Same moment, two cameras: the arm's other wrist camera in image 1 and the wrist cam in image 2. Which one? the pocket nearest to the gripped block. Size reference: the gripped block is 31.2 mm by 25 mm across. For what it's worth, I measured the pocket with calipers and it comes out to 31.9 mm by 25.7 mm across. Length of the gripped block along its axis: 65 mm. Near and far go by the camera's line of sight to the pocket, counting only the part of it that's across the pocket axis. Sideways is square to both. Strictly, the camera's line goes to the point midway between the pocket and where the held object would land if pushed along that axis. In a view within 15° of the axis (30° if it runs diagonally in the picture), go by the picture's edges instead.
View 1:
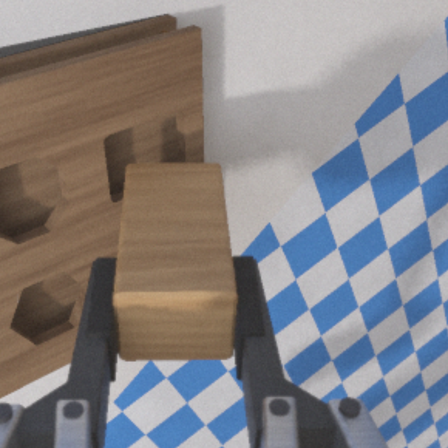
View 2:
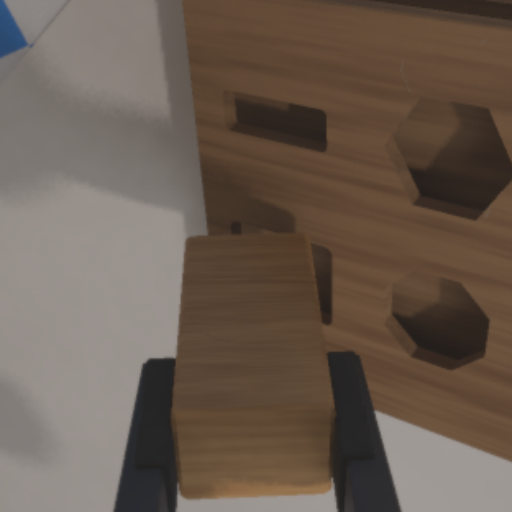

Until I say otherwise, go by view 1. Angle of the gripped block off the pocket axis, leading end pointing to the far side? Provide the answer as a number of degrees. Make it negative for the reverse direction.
24
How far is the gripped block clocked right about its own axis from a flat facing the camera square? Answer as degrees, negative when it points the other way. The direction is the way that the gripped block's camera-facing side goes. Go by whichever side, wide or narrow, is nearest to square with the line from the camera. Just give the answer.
0
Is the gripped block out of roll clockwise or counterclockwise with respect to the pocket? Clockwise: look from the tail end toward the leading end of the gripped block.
Clockwise
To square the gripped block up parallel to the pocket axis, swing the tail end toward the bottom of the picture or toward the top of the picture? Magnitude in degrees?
25° up
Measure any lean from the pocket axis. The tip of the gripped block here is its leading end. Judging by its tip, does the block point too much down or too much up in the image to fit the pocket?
up
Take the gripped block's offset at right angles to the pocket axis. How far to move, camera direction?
6.6 mm toward the camera.
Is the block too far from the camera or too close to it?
Too far from the camera, by 6.6 mm.
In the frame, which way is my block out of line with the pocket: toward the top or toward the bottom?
bottom
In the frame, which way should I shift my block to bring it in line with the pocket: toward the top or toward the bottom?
top
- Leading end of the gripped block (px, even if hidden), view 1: (174, 193)
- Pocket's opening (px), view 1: (147, 157)
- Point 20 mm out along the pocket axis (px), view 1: (181, 180)
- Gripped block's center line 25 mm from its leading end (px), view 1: (174, 238)
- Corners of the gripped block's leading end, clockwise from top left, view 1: (128, 164), (218, 163), (216, 221), (132, 222)
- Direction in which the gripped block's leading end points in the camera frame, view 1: [-0.02, -0.62, 0.78]
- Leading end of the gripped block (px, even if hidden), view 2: (248, 274)
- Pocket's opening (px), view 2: (281, 273)
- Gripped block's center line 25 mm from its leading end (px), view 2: (250, 332)
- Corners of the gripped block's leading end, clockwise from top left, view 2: (188, 237), (305, 233), (304, 308), (194, 312)
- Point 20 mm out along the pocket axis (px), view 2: (240, 312)
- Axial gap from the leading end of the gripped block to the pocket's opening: 14.3 mm
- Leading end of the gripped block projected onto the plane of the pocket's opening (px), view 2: (277, 247)
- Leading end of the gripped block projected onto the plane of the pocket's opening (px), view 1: (150, 177)
